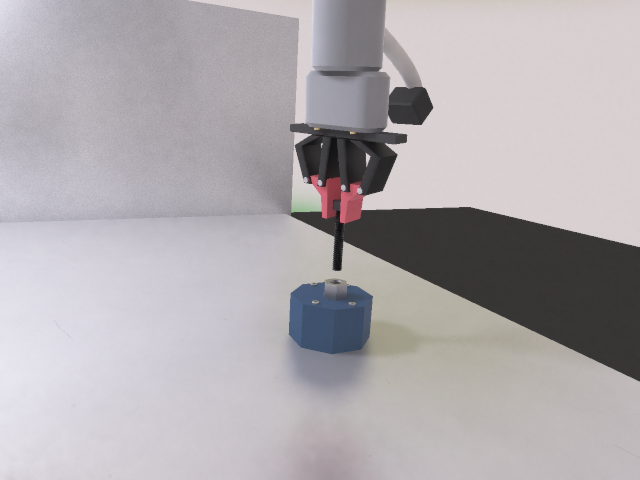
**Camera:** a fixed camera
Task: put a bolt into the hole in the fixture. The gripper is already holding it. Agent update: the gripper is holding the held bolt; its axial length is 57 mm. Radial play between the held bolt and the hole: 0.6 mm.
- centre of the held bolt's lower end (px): (336, 269)
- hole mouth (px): (335, 281)
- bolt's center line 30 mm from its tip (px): (339, 233)
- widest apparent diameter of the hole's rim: 11 px
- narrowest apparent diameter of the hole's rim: 3 px
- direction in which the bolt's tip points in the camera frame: [-0.05, 0.97, 0.23]
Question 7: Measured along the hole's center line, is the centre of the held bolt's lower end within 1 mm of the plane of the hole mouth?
no
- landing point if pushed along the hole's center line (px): (336, 281)
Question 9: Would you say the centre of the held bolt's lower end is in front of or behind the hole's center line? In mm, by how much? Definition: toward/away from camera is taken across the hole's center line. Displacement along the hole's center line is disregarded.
Hard to tell from this view: somewhere between 3.0 mm in front and 9.0 mm behind. A closer look or another angle would help.
